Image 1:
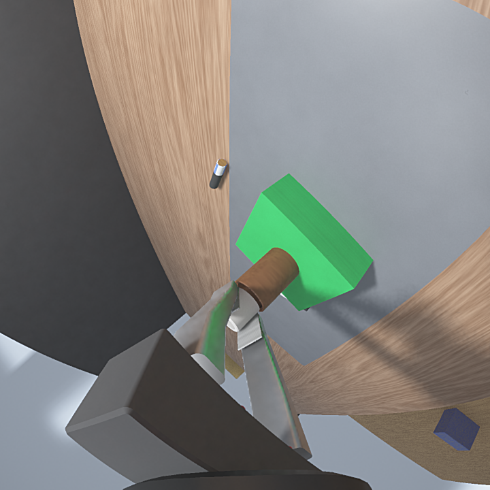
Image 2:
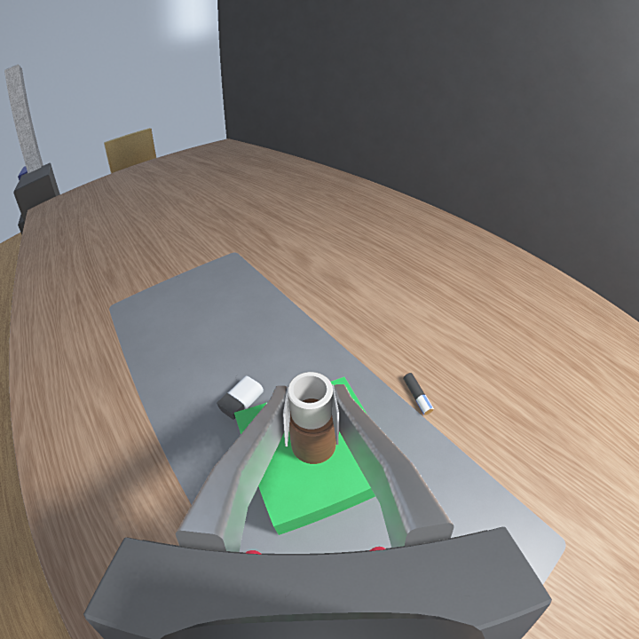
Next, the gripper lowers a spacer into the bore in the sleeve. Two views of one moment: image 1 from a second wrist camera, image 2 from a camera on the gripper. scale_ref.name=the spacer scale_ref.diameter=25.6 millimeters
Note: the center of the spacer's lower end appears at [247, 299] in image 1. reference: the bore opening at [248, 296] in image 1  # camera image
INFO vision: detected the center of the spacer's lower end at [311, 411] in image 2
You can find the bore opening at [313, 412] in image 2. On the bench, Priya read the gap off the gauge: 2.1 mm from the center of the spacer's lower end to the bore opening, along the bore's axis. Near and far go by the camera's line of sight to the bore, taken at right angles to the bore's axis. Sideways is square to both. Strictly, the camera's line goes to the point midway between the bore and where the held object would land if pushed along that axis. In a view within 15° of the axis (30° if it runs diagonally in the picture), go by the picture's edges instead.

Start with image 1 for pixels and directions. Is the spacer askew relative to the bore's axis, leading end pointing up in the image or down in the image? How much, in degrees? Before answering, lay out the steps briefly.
Leading end at [247, 299]
10 mm back along its center line: [238, 308]
If it were straight, that would be at [238, 307]
The difference has a component of 0.3 px down in the image
At about 1.28 px/mm, that's 0.3 / 1.28 = 0.2 mm
Its tail end leans asin(0.2 / 10) = 1° that way, so its leading end points up in the image
Answer: up, 1°
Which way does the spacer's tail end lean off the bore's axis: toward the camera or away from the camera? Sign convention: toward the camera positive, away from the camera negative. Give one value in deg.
0
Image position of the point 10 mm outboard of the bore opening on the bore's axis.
[239, 305]
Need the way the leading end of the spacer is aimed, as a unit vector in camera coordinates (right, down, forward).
[0.68, -0.59, 0.44]
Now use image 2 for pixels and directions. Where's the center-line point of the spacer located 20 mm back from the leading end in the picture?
[310, 393]
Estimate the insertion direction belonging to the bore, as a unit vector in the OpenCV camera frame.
[-0.01, 0.73, 0.68]
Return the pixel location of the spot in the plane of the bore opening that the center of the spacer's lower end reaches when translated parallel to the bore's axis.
[311, 412]
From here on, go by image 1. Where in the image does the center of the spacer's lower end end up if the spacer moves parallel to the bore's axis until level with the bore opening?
[249, 297]
